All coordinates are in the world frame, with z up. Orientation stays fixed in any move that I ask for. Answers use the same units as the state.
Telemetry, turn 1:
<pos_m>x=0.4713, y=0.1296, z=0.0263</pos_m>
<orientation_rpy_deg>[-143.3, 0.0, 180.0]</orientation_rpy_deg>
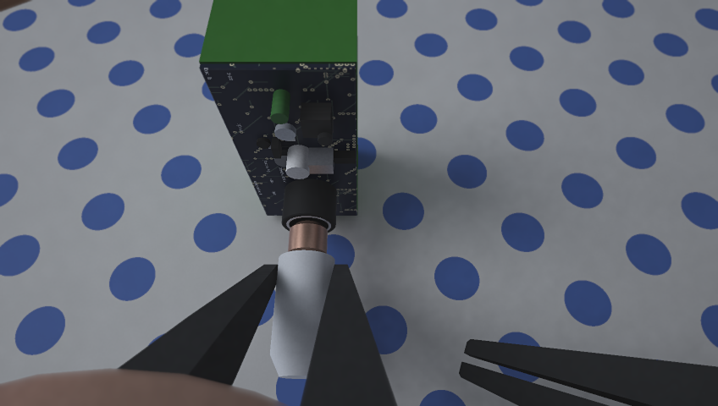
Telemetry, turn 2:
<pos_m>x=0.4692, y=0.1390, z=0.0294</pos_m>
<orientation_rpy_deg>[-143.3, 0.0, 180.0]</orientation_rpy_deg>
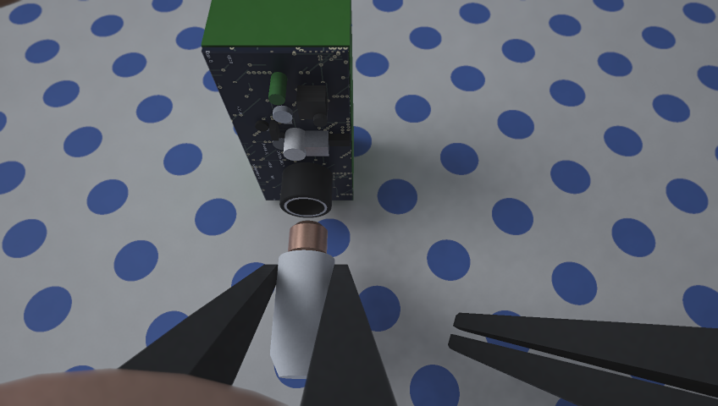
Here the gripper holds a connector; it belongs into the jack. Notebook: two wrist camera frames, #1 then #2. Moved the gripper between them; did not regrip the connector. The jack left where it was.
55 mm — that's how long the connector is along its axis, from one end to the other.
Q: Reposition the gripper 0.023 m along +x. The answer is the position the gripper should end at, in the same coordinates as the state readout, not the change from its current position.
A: x=0.4922, y=0.1390, z=0.0294
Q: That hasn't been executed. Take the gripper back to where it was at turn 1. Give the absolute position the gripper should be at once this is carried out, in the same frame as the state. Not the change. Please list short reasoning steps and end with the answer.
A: Now at x=0.4692, y=0.1390, z=0.0294
Move by x=0.0021, y=-0.0094, z=-0.0031
x: 0.4692 + 0.0021 = 0.4713
y: 0.1390 - 0.0094 = 0.1296
z: 0.0294 - 0.0031 = 0.0263
=> x=0.4713, y=0.1296, z=0.0263
